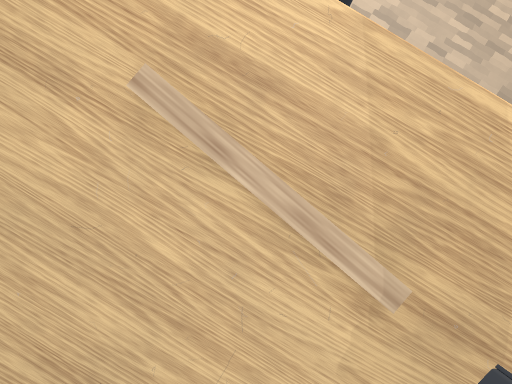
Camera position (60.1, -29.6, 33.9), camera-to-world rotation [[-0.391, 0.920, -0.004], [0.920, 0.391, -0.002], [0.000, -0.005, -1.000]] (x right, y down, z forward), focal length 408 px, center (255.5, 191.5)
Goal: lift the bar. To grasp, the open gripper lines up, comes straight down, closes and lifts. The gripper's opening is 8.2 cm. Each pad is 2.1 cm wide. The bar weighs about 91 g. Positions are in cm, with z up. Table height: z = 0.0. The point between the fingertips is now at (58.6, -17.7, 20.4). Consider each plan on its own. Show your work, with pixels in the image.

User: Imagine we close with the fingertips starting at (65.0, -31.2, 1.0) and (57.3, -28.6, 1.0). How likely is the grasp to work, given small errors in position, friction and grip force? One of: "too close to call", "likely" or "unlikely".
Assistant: Open fingertips: (213, 243) and (281, 166)
Their height above the table: 1.0 cm
Way in: clear.
The fingers overlap it by 1.5 cm from their tips.
Width at the pads: 2.2 cm
Once gripped, the pads press on it head-on.
Weight: about 91 g
Center of mass: (268, 188), 0.4 cm horizontally from the middle of where it's gripped
The pads can hold that.
Answer: likely

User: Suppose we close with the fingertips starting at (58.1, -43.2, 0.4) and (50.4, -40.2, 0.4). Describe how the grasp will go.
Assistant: Open fingertips: (113, 106) and (182, 34)
Their height above the table: 0.4 cm
Way in: clear.
The fingers overlap it by 2.0 cm from their tips.
Width at the pads: 2.2 cm
Once gripped, the pads press on it head-on.
Weight: about 91 g
Center of mass: (268, 188), 13.3 cm horizontally from the middle of where it's gripped
The pads can hold that.
Answer: It's held firmly, and lifts cleanly.

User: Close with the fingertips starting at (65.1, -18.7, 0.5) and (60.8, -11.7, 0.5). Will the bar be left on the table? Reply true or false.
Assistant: Open fingertips: (355, 302) and (454, 288)
Their height above the table: 0.5 cm
Way in: clear.
The fingers overlap it by 2.0 cm from their tips.
They meet a corner or a slope.
That's too steep for friction to hold.
Answer: true

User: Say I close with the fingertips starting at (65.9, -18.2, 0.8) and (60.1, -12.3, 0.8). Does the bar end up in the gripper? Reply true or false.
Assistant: Open fingertips: (357, 315) and (452, 278)
Their height above the table: 0.8 cm
Way in: clear.
The fingers overlap it by 1.7 cm from their tips.
They meet a corner or a slope.
That's too steep for friction to hold.
Answer: false

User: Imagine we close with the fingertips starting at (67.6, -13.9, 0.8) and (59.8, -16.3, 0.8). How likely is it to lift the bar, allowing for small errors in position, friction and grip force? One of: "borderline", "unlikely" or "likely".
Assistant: Open fingertips: (399, 355) and (408, 254)
Their height above the table: 0.8 cm
Way in: clear.
The fingers overlap it by 1.7 cm from their tips.
They meet a corner or a slope.
That's too steep for friction to hold.
Answer: unlikely
